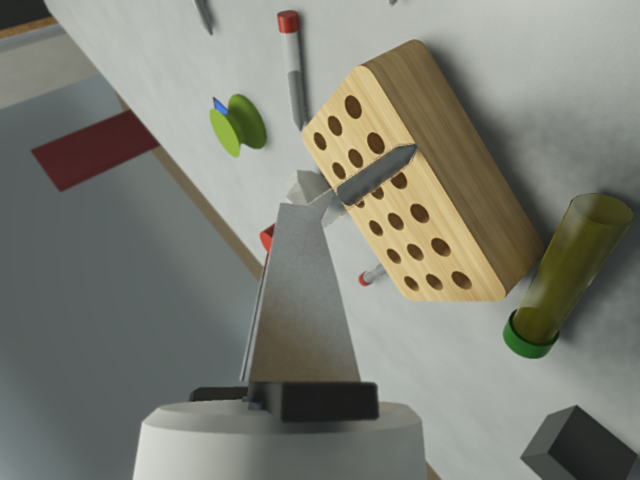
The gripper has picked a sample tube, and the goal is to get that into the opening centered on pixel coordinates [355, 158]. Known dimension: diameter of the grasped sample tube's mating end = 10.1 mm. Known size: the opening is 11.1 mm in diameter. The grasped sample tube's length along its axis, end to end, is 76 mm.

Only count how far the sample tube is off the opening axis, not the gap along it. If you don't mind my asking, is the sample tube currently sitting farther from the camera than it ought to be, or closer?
closer
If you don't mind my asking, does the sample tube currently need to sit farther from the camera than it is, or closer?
farther
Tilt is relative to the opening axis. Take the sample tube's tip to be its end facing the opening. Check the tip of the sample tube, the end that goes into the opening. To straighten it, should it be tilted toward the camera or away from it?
Toward the camera
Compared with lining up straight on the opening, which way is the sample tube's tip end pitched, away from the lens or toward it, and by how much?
Away from the lens, 2°
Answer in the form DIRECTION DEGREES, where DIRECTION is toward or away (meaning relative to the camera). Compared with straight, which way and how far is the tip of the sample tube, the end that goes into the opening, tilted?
away 2
